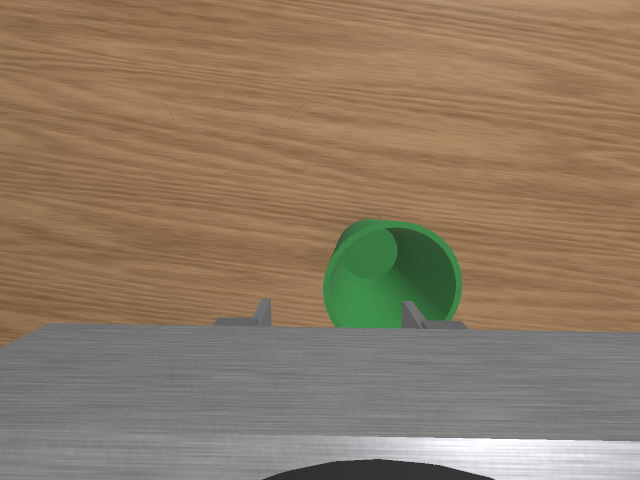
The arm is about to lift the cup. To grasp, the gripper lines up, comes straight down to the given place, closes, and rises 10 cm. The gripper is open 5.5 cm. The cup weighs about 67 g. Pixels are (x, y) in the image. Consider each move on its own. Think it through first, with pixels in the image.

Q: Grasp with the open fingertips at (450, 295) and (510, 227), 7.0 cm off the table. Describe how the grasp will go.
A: Way in: a finger hits the cup at (452, 307).
Answer: A finger hits the cup on the way in.

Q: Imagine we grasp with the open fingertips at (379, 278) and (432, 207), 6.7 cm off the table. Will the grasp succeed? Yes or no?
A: Way in: clear.
The fingers overlap it by 2.7 cm from their tips.
Width at the pads: 0.5 cm
Once gripped, the pads press on it about 10° from head-on.
Weight: about 67 g
Center of mass: (377, 265), 3.5 cm horizontally from the middle of where it's gripped
The pads can hold that.
Answer: Yes

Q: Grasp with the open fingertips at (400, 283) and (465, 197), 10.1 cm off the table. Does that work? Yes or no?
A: Way in: clear.
Between the pads: nothing. They close 0.7 cm short of it.
Answer: No

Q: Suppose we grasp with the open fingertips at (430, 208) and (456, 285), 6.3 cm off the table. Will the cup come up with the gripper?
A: Way in: clear.
The fingers overlap it by 3.1 cm from their tips.
They only catch its edge, so the first finger pushes it aside.
Answer: No

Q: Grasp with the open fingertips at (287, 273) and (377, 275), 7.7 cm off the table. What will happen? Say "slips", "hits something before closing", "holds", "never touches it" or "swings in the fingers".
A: Way in: clear.
The fingers overlap it by 1.7 cm from their tips.
Width at the pads: 0.6 cm
Once gripped, the pads press on it about 10° from head-on.
Weight: about 67 g
Center of mass: (377, 265), 3.6 cm horizontally from the middle of where it's gripped
The pads can hold that.
Answer: holds

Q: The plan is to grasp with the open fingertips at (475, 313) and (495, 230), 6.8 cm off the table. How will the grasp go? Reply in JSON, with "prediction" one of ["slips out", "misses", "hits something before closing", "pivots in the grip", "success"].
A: Way in: clear.
Between the pads: nothing. They close 1.6 cm to the side of it.
Answer: {"prediction": "misses"}
